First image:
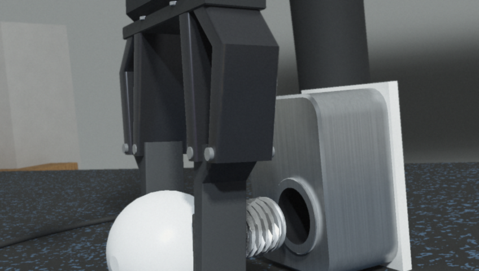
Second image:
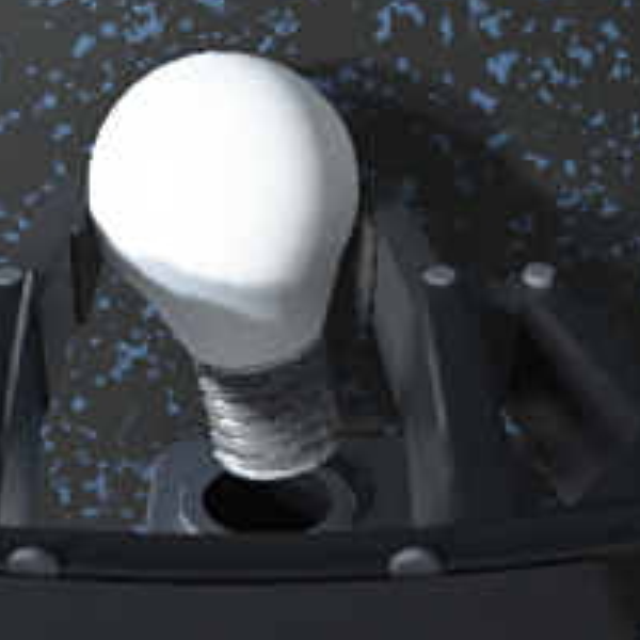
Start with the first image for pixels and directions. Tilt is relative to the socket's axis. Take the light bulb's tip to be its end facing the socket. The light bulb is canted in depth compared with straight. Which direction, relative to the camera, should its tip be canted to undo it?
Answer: Toward the camera

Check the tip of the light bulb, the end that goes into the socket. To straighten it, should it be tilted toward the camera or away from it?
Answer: Toward the camera

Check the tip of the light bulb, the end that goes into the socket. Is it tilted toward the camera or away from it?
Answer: Away from it

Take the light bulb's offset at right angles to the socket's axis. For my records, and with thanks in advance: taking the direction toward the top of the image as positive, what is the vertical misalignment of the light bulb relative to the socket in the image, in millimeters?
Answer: -1 mm

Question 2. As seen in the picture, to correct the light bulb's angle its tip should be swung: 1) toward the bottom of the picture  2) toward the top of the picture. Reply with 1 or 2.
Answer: 1

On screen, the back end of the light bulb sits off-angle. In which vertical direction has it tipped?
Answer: Down

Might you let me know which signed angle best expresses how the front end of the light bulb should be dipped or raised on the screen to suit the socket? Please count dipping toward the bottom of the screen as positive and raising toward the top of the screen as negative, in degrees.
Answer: +3°

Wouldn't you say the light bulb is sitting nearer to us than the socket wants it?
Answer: No

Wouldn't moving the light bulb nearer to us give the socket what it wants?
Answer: Yes
